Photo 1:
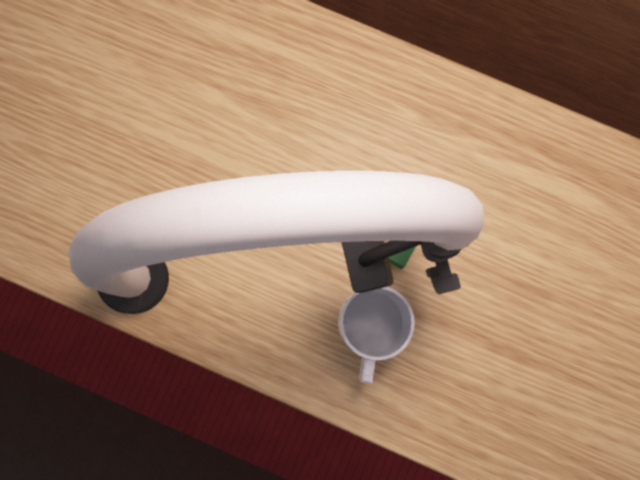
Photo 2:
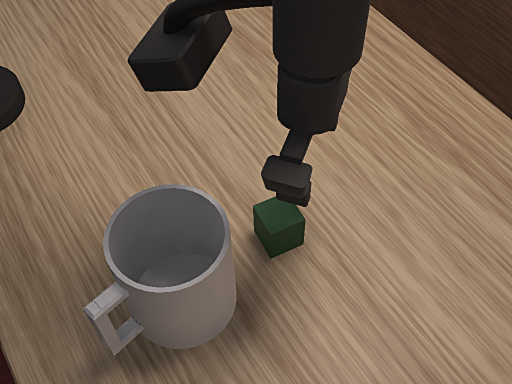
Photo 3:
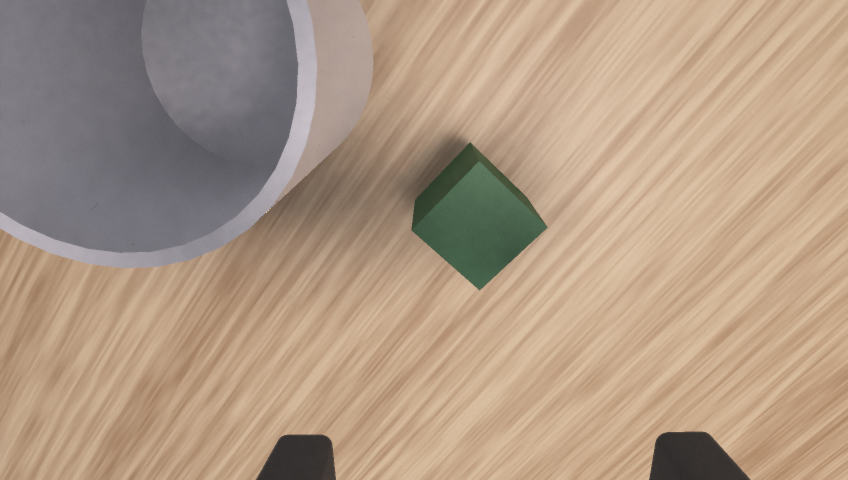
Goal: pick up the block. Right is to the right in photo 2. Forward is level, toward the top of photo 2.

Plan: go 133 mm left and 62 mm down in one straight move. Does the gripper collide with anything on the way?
Yes.
